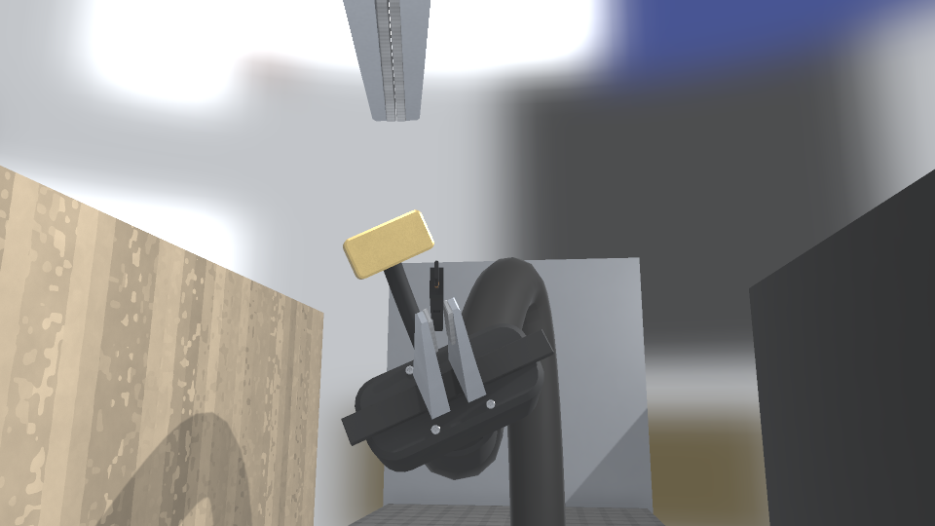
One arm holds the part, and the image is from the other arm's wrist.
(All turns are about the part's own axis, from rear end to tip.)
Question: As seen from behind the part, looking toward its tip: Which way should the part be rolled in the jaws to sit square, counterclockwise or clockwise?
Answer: clockwise
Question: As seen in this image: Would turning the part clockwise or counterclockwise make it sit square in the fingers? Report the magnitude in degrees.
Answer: counterclockwise, 24°
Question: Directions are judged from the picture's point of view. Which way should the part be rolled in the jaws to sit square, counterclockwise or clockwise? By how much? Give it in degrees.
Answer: counterclockwise, 24°
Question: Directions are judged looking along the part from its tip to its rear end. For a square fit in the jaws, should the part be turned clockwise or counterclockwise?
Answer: counterclockwise
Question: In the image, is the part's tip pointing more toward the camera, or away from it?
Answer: toward
